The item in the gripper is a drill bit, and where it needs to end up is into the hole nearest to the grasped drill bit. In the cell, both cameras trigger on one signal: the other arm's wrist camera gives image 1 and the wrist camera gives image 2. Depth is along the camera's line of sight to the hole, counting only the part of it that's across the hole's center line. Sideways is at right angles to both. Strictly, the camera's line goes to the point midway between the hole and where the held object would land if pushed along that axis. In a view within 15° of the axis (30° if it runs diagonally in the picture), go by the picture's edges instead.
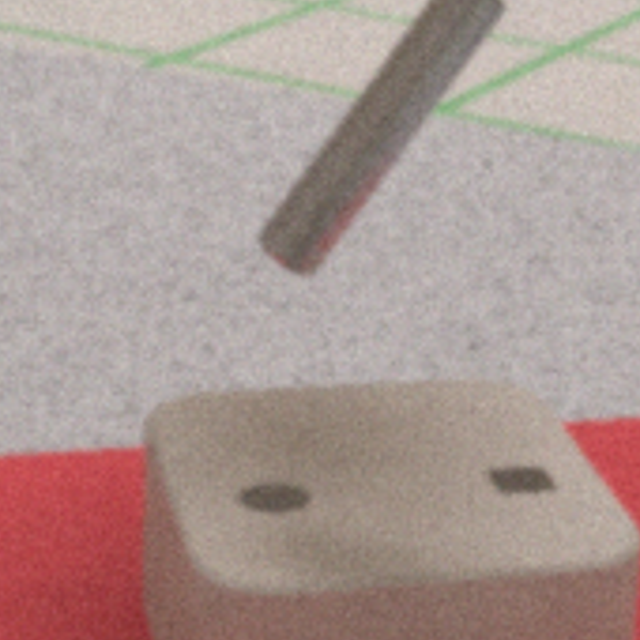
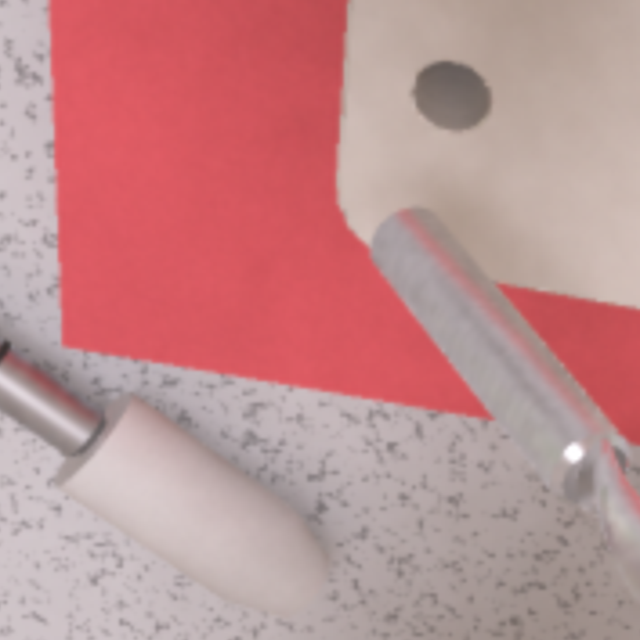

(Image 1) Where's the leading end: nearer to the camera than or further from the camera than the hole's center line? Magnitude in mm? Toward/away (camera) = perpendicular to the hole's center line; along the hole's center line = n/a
0.0 mm

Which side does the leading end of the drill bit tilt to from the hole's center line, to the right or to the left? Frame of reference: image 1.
left

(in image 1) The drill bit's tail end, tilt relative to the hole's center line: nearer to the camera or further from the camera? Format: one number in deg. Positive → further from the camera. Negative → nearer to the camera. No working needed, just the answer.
+8

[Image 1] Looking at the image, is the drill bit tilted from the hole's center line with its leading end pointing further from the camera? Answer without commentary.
no

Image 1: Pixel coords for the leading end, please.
(282, 260)

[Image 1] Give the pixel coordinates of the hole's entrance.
(274, 496)

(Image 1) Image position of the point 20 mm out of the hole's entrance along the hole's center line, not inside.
(280, 292)

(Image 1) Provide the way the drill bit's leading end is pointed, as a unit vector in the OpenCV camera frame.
[-0.59, 0.80, 0.07]

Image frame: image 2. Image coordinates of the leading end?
(404, 237)

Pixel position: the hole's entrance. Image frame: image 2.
(451, 97)

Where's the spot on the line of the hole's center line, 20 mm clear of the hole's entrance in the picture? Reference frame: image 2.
(410, 217)

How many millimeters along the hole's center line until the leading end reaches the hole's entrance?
23.0 mm

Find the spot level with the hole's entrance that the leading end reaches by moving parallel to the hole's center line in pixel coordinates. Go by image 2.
(451, 97)

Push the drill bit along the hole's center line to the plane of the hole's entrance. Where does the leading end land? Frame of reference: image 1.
(274, 496)

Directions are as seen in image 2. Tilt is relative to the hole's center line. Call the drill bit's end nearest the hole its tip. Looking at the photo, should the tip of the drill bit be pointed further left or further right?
It should be pointed further right.

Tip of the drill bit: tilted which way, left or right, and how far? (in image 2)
33° to the left
